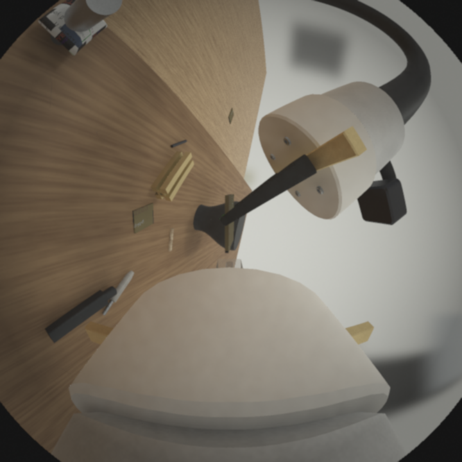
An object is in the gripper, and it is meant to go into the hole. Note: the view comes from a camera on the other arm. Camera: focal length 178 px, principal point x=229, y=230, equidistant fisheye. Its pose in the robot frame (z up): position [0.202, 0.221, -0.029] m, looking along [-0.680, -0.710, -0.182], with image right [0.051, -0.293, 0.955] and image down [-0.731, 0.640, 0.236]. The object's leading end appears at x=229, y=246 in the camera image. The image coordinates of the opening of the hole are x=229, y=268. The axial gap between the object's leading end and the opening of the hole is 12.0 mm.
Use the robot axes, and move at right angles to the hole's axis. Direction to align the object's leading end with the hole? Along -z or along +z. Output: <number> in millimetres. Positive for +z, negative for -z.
+1.2
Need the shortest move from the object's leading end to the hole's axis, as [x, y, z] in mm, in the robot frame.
[3.6, 5.0, 1.2]
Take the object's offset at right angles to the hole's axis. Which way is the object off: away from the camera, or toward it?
away
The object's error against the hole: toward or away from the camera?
Away
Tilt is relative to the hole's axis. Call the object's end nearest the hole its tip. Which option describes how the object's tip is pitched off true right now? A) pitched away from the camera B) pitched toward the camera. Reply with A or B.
A
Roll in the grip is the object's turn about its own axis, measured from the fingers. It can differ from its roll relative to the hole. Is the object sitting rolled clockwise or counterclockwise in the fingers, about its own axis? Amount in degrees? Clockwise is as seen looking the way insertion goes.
8° clockwise
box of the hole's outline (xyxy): [225, 261, 233, 276]
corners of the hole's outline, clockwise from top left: x=226, y=261, x=232, y=261, x=233, y=276, x=225, y=276
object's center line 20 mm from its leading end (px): x=229, y=214
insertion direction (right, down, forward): [0.00, 0.99, 0.14]
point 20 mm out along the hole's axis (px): x=229, y=235
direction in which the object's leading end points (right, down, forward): [0.00, 0.97, 0.23]
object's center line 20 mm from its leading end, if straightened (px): x=229, y=214
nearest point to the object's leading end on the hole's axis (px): x=229, y=248
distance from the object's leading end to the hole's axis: 6.3 mm
